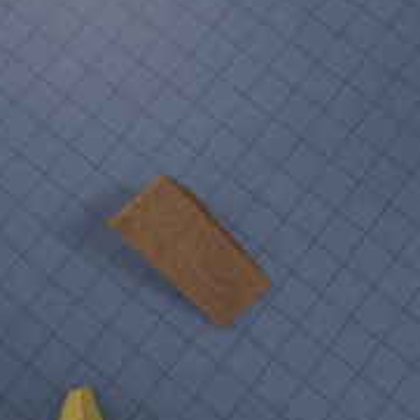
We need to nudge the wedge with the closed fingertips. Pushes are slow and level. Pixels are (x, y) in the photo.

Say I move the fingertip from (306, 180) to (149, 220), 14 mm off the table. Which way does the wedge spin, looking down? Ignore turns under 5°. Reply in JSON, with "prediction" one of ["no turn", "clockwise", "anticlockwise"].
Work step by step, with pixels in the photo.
In the photo, it goes mostly left.
The center of mass is at (185, 241).
The push's line passes above the center of mass.
Pushing left, above the center of mass, turns it counterclockwise.
Answer: {"prediction": "anticlockwise"}
